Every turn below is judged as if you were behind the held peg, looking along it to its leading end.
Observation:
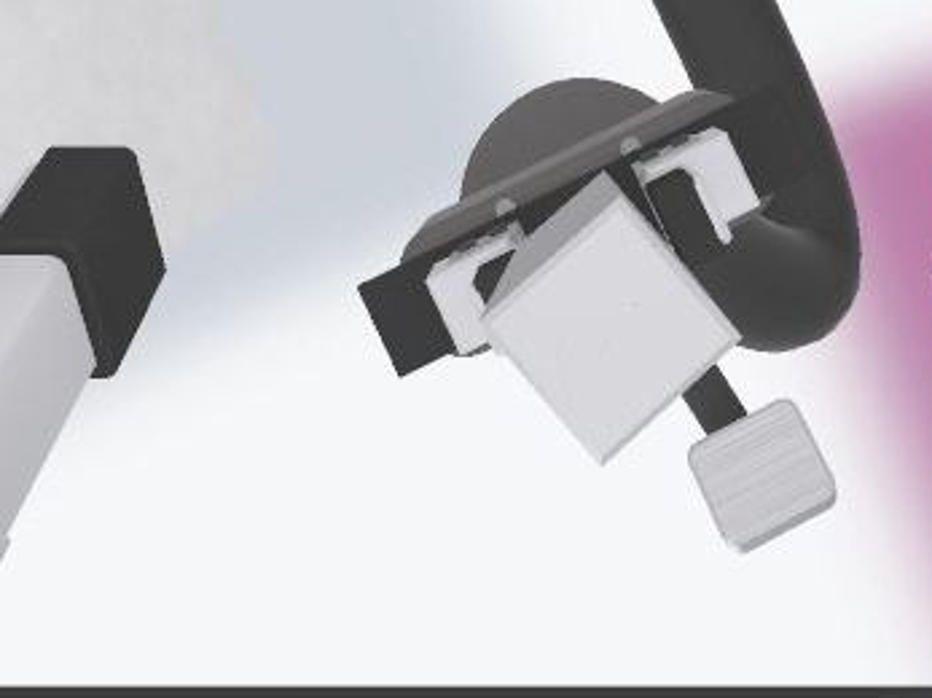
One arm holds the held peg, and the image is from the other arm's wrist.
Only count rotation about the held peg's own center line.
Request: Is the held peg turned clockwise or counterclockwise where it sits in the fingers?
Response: Clockwise
